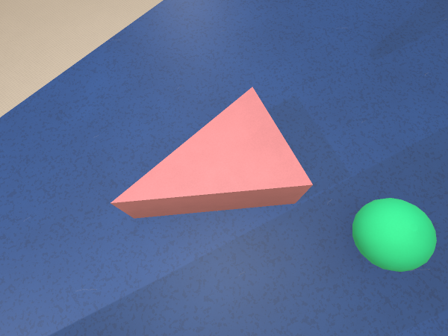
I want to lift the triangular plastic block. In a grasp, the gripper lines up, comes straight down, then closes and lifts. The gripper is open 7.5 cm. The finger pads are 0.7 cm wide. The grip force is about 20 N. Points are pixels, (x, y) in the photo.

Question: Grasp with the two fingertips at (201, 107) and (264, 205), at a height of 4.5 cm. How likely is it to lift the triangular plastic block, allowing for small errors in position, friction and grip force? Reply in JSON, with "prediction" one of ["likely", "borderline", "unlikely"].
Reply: {"prediction": "borderline"}
